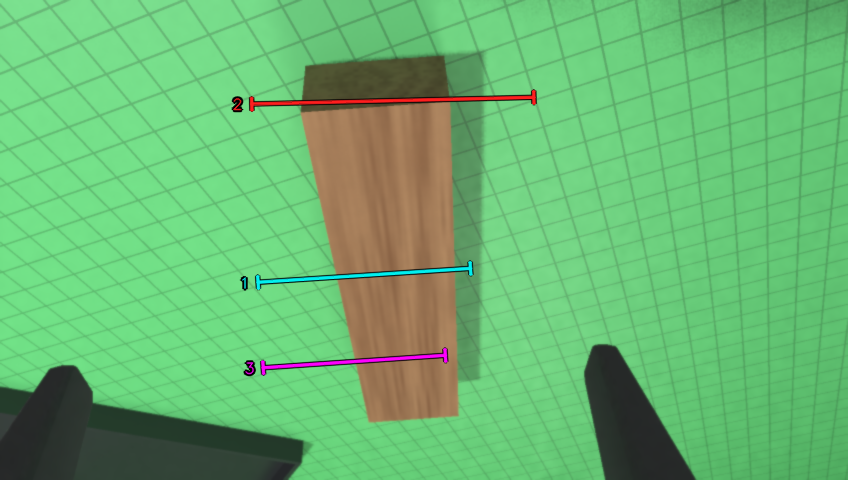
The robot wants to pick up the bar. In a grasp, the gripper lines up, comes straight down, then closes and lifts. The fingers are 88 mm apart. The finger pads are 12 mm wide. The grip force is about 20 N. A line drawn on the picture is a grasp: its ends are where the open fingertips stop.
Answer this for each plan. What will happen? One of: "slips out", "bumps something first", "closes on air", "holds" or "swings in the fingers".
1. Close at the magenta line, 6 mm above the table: bumps something first
